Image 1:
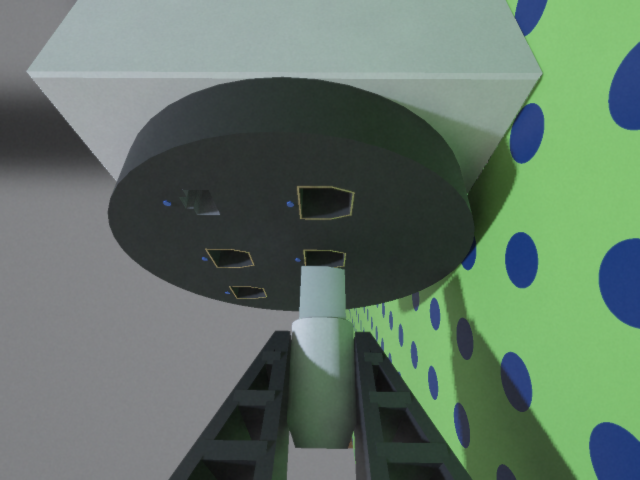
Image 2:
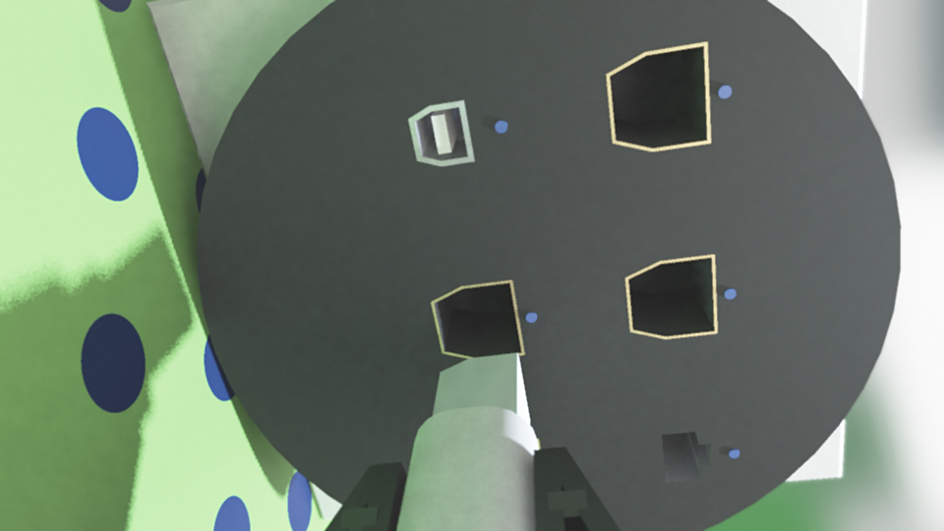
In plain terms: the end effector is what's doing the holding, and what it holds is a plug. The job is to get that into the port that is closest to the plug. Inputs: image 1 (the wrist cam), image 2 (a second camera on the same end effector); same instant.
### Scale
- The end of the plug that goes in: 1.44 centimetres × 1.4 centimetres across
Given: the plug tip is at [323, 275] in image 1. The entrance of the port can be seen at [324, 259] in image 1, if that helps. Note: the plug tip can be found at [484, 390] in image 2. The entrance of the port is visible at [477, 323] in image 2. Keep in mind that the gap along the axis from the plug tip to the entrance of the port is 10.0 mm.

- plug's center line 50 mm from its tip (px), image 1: [321, 447]
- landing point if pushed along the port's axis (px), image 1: [323, 249]
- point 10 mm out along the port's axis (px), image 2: [473, 351]
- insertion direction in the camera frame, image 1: [0.01, -0.87, 0.50]
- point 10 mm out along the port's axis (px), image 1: [324, 284]
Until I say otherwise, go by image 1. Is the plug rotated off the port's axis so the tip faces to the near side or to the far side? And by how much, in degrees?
far side, 2 deg
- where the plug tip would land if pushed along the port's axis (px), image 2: [487, 359]
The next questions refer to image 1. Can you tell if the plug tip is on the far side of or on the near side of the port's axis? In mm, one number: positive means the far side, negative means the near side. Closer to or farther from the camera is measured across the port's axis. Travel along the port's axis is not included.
-8
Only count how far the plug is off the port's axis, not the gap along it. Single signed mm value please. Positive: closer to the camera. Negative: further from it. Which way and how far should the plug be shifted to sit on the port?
-8
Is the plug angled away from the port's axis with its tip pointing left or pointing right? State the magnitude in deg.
0 deg
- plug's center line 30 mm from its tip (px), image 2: [474, 520]
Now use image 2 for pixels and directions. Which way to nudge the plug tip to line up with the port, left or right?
left
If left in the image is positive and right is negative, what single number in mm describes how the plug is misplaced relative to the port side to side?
-3 mm
